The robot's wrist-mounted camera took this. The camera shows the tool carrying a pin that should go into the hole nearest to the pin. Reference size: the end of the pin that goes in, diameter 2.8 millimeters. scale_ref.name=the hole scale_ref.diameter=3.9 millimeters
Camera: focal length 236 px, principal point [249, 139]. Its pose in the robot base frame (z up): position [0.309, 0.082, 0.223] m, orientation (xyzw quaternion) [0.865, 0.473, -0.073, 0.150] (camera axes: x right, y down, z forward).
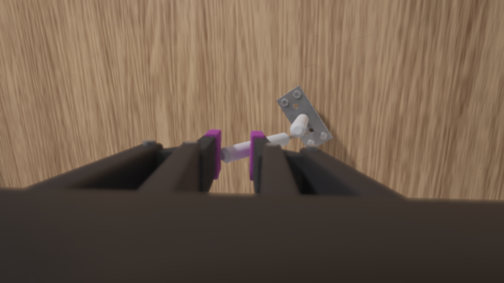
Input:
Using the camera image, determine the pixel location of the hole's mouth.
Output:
[311, 130]
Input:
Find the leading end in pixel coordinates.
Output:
[310, 131]
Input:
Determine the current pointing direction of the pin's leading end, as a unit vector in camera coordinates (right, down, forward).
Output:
[0.72, -0.17, 0.67]
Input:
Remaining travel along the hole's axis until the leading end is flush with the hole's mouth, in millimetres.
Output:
Can't tell exactly when looking along the axis: roughly 0 to 19 mm. A look from the side would help.
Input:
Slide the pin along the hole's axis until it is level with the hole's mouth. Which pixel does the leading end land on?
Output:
[310, 129]
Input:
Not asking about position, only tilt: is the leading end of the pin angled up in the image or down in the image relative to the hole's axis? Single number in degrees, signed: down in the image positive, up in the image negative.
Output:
-2
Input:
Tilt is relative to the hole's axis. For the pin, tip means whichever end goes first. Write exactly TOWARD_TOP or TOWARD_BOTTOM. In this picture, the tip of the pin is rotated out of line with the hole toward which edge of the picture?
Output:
TOWARD_TOP
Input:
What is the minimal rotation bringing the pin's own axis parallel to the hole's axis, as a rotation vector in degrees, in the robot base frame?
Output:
[-27, 15, 0]
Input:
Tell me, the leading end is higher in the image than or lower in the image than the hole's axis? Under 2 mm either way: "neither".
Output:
neither
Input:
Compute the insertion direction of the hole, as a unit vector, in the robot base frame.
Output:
[0.00, 0.00, -1.00]
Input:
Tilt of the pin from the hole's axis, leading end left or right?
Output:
right
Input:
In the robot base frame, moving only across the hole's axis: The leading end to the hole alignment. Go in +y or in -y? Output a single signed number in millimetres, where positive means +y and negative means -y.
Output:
0.2
